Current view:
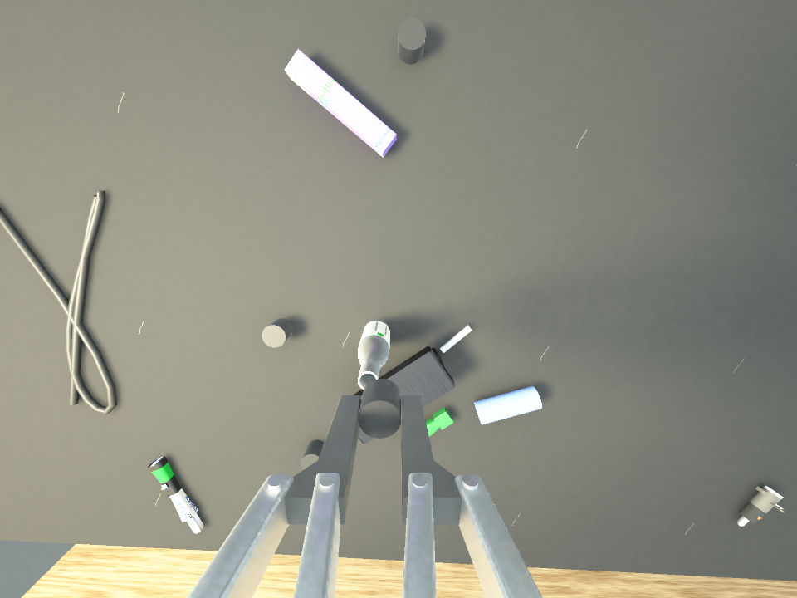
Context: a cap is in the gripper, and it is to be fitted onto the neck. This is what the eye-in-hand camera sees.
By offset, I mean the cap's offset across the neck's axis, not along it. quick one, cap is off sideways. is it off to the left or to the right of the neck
to the right
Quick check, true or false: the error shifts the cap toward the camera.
True
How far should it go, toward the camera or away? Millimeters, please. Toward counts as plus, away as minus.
-7 mm
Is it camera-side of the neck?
Yes.
